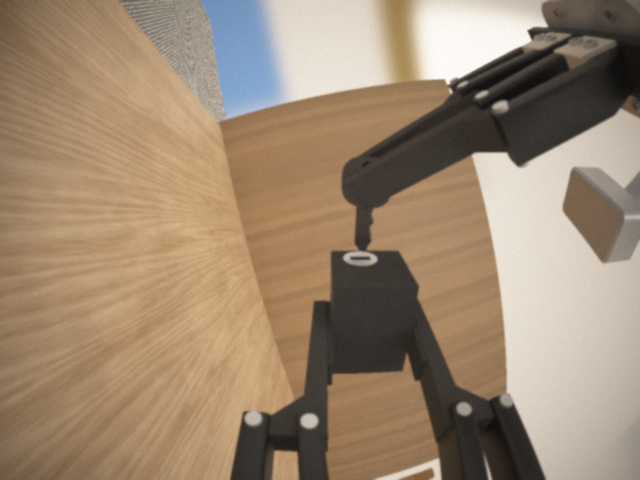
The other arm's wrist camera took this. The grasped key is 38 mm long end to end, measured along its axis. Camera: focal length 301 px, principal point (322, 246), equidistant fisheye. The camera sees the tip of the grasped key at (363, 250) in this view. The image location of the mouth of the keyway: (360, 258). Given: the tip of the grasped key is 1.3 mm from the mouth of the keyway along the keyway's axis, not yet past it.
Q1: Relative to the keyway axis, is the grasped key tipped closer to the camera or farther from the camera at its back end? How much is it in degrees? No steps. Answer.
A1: farther, 2°

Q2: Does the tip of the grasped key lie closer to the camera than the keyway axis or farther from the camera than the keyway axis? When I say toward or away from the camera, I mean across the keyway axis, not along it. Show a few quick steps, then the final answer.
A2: Tip at (363, 250), keyway at (360, 258)
Gap along the axis ≈ 1.3 mm
Pushed straight in, it lands at (363, 253)
Its miss has a component of 4.7 px farther from the camera
Scale that way ≈ 1.0 px/mm
Offset = 4.7 / 1.0 = 4.7 mm
So: farther

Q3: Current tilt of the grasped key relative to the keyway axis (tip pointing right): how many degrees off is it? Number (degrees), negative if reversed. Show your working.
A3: Tip at (363, 250)
30 mm back along its center line: (367, 176)
If it were straight, that would be at (366, 176)
The difference has a component of 1.3 px right
At about 2.65 px/mm, that's 1.3 / 2.65 = 0.5 mm
Its back end leans asin(0.5 / 30) = 1° that way, so its tip points left
So: -1

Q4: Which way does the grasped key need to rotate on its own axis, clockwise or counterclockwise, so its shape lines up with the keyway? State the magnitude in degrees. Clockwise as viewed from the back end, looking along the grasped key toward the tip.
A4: counterclockwise, 17°
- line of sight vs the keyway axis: 66°
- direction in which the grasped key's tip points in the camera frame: [-0.02, 0.94, 0.34]
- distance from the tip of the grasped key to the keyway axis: 4.8 mm
